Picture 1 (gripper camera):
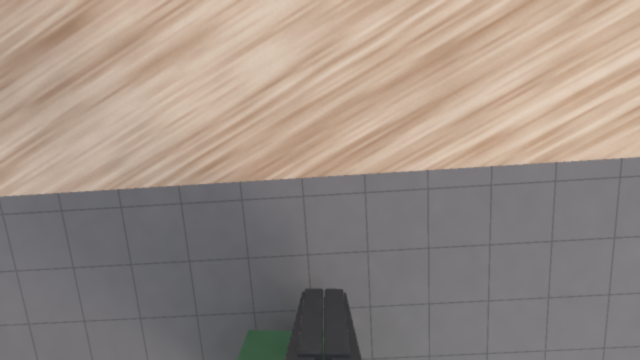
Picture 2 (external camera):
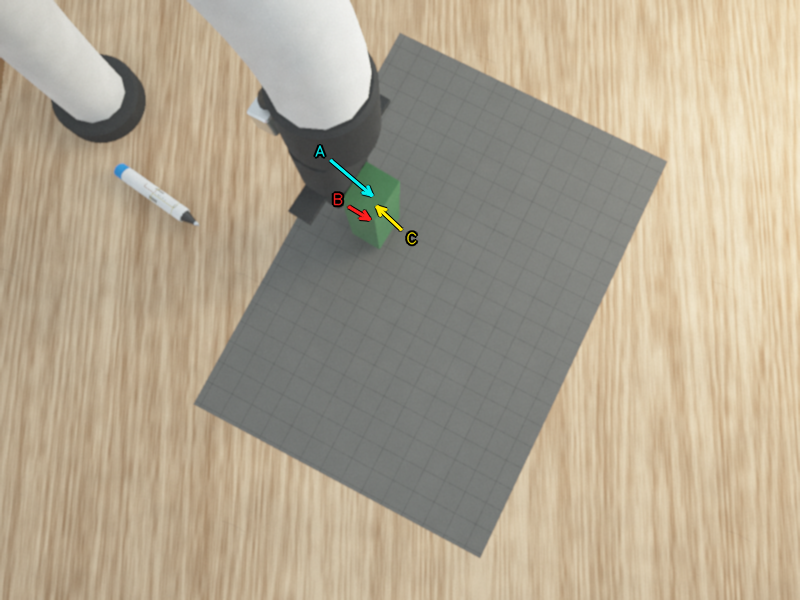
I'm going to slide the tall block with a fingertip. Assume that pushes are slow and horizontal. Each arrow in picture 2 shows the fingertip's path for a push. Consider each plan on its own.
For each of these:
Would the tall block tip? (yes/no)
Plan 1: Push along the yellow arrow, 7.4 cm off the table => yes
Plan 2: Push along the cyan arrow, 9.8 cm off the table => yes
